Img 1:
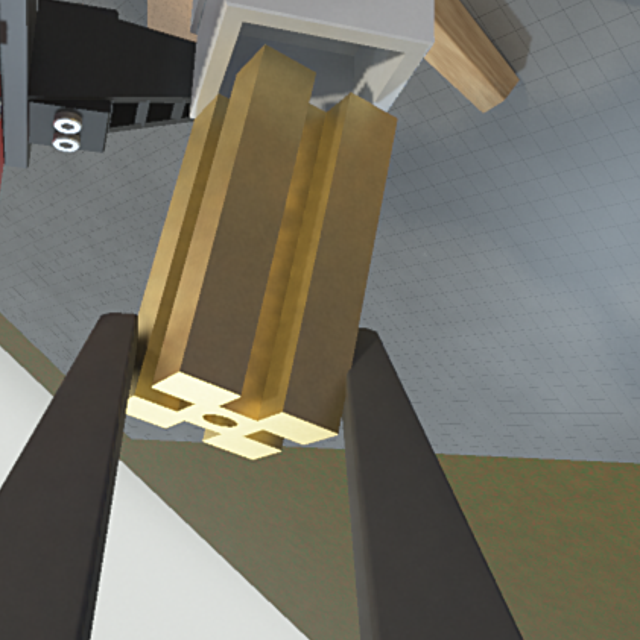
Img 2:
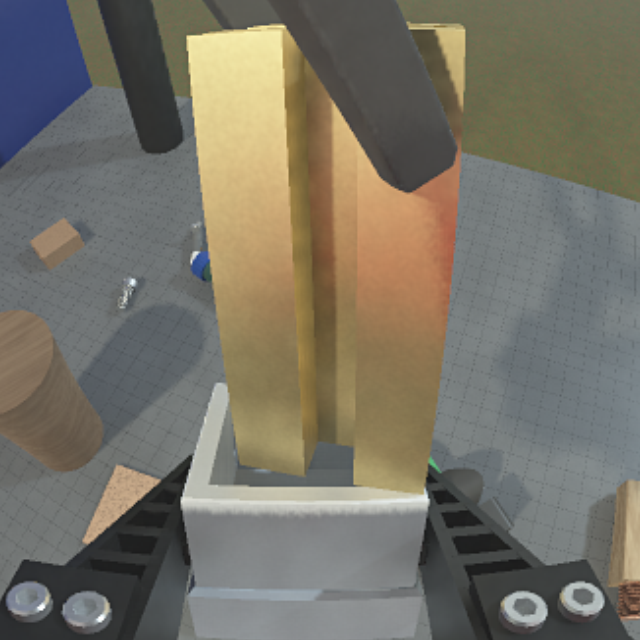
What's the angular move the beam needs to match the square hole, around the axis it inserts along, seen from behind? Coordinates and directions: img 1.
16 degrees counterclockwise
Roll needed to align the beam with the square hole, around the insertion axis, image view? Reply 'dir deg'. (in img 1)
ccw 16
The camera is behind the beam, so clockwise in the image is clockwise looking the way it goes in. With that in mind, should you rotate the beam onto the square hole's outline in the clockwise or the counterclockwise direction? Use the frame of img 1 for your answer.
Rotate it in the counterclockwise direction.
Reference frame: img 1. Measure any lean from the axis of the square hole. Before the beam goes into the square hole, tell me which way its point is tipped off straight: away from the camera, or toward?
Away
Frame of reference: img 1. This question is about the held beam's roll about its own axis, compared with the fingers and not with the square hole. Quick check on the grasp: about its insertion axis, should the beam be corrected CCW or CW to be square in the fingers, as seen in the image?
CCW
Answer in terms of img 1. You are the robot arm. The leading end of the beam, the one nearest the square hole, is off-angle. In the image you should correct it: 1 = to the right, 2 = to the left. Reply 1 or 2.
2
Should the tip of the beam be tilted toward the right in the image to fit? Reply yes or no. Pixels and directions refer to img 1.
no
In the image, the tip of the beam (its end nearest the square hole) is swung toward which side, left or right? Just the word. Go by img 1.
right
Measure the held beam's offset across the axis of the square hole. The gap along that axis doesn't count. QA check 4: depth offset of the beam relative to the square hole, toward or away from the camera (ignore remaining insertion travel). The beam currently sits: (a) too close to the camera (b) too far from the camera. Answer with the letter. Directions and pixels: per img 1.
b
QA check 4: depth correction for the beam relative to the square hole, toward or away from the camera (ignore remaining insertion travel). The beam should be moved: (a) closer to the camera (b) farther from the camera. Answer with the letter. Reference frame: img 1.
a
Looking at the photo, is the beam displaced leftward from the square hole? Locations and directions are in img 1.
Yes
